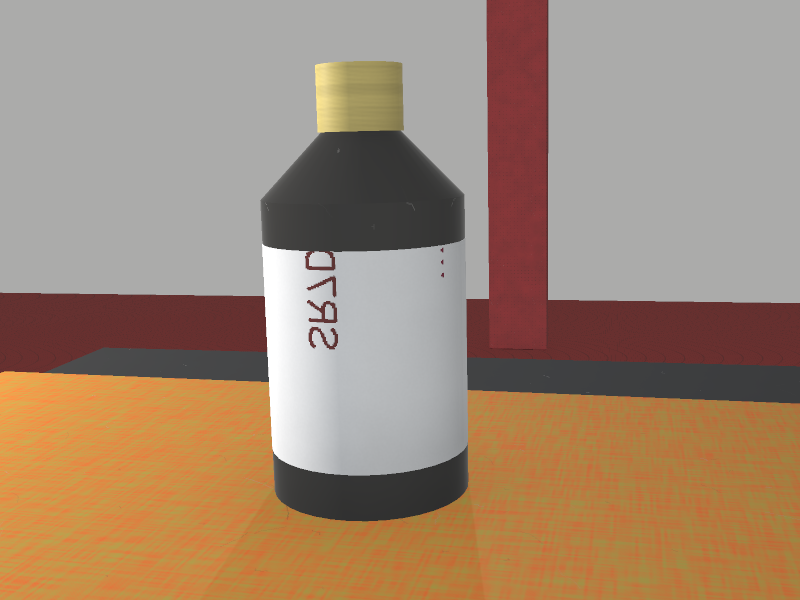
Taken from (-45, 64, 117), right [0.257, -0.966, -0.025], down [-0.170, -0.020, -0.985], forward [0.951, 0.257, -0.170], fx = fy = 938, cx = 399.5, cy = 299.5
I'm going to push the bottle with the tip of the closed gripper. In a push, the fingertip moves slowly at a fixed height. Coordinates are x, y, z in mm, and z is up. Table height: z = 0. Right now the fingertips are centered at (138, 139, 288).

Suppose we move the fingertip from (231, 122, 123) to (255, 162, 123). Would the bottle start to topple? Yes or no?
Yes
